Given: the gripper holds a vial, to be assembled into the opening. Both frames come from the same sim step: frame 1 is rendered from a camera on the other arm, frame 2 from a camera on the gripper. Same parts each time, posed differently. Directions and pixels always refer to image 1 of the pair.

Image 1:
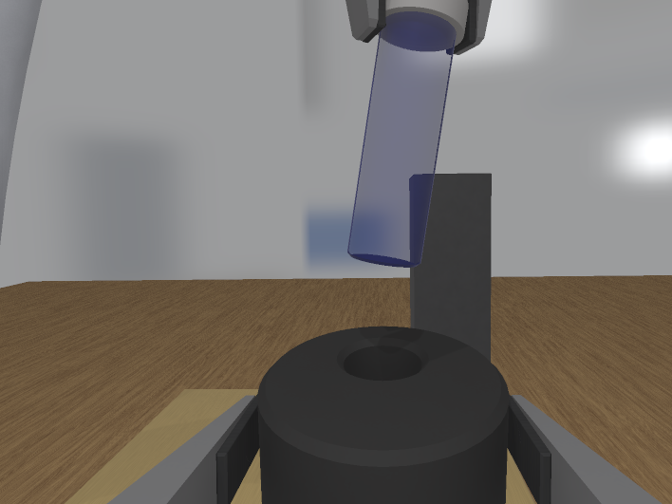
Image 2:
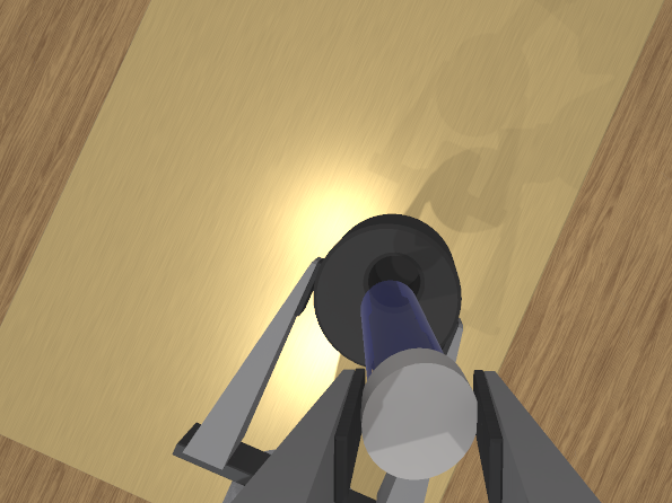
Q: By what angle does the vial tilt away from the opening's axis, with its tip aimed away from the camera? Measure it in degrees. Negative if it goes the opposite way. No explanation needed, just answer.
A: -4
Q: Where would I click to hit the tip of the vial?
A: [383, 260]

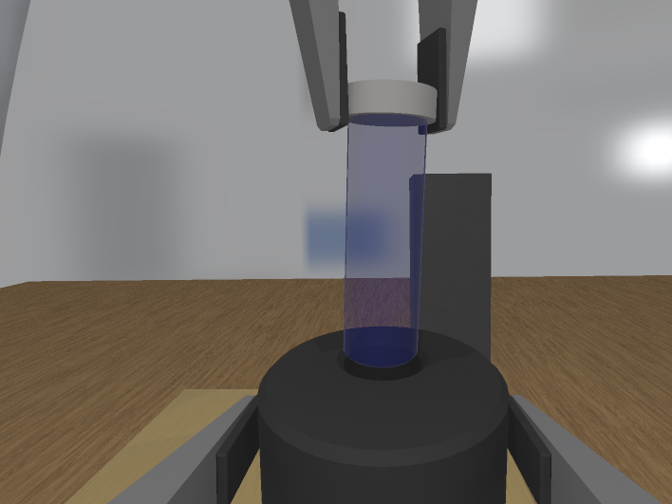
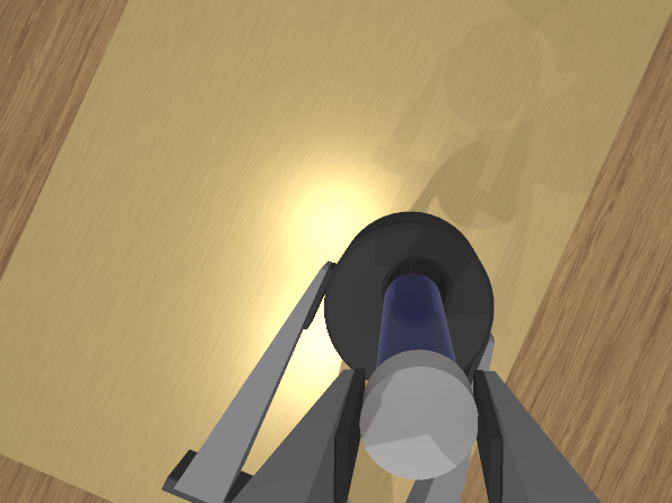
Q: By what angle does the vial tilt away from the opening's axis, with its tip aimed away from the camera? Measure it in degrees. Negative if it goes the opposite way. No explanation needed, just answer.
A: 1
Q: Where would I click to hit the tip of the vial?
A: [380, 351]

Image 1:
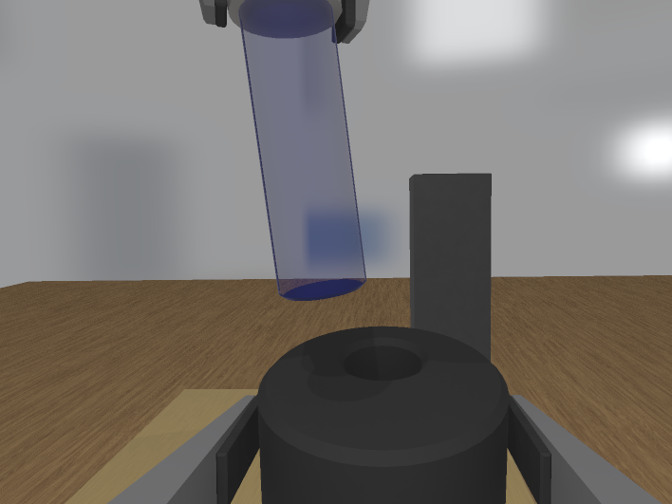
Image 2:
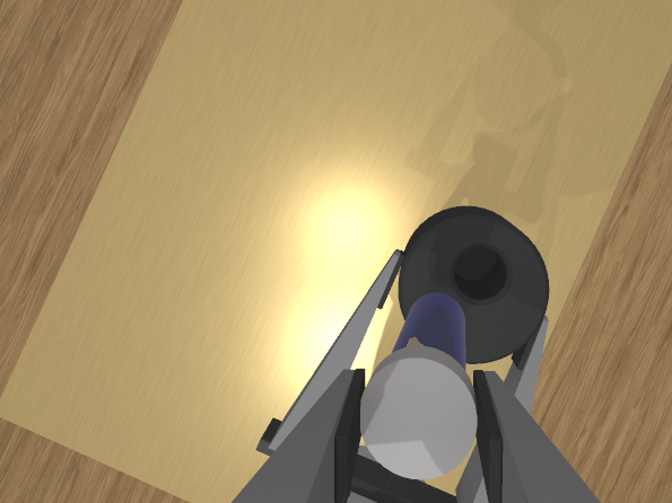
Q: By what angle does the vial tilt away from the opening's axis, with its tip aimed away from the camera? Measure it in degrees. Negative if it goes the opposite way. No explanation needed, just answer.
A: -3
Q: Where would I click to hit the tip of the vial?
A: [323, 289]

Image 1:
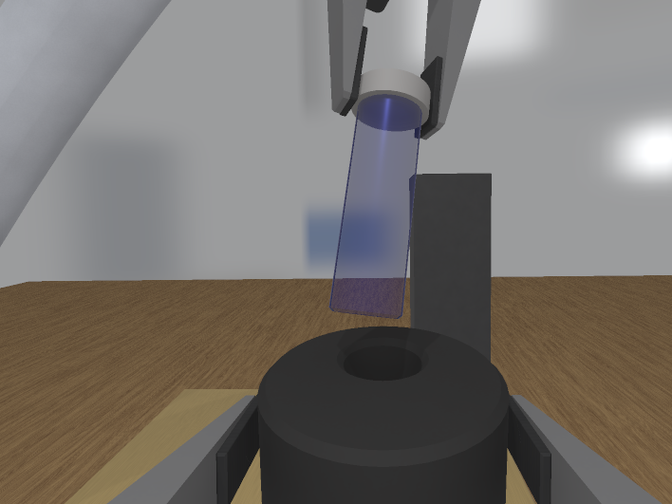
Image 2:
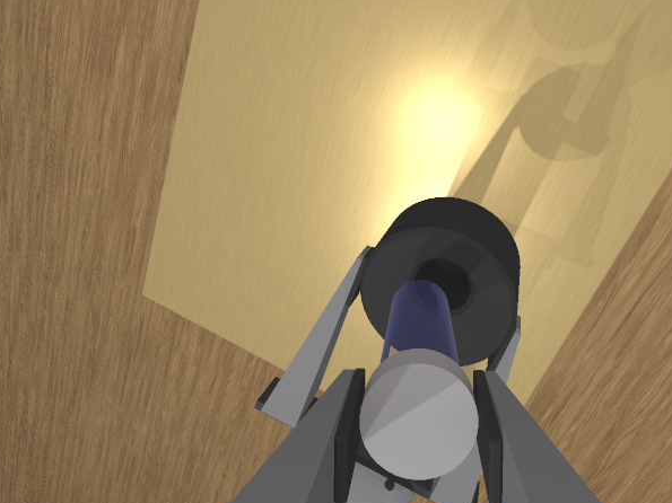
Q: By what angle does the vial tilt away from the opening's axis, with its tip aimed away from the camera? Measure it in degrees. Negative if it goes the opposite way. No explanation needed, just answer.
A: -20
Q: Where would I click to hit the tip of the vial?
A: [365, 315]

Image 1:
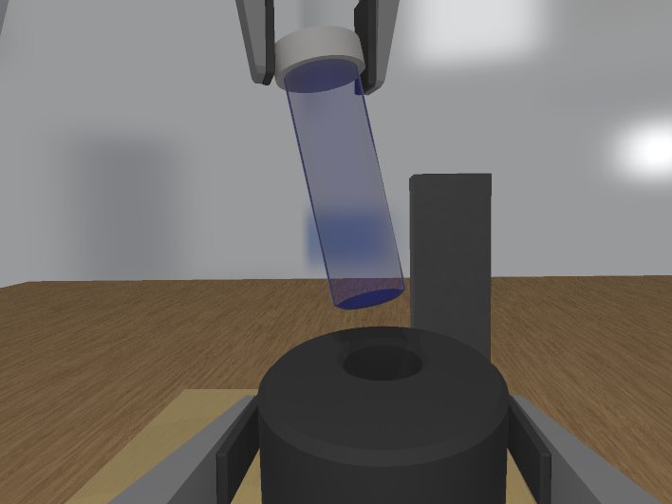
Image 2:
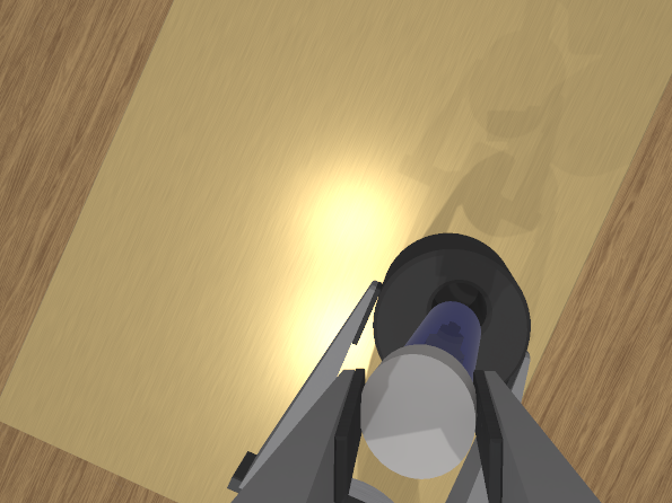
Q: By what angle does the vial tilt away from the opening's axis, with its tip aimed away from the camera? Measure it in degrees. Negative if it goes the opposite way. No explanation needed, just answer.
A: -5
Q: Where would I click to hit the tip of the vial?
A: [370, 298]
